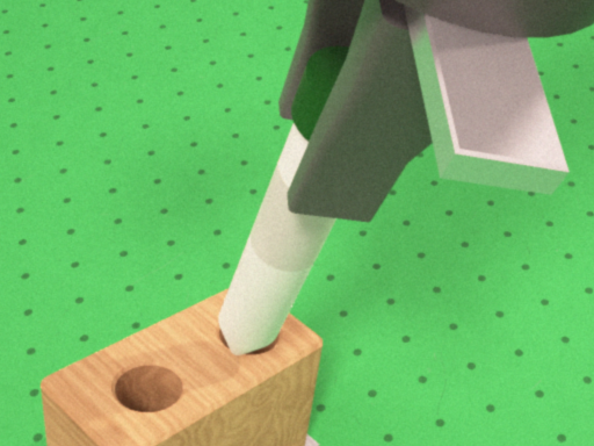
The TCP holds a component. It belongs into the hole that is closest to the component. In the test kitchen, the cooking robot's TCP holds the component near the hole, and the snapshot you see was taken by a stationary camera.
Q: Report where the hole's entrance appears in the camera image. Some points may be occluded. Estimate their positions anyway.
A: (249, 331)
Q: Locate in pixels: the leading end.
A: (237, 349)
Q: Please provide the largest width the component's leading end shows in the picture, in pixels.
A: 15 px
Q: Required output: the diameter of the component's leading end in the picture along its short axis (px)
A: 12 px
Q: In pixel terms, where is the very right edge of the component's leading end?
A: (244, 350)
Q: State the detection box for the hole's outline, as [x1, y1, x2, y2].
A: [219, 312, 279, 352]
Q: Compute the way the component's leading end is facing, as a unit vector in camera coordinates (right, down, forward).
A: [-0.38, 0.54, 0.76]
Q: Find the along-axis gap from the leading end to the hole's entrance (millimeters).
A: 2.7 mm
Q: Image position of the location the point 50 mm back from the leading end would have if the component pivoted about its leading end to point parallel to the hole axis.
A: (249, 214)
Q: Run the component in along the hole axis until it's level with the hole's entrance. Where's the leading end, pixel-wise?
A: (236, 355)
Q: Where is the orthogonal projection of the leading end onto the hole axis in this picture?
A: (250, 325)
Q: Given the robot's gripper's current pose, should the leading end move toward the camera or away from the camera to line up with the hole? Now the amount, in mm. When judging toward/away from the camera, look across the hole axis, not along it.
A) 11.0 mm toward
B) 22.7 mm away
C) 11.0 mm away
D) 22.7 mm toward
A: C
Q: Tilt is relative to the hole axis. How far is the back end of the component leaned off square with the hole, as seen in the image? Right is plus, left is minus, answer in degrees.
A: 9.9°
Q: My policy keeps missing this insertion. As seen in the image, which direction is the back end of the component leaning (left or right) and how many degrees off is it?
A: Right, 9.9 degrees
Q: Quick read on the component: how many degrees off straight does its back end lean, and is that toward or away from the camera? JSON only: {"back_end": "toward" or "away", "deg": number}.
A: {"back_end": "toward", "deg": 15.6}
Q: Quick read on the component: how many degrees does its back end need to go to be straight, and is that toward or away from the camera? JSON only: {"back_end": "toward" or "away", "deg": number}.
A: {"back_end": "away", "deg": 15.6}
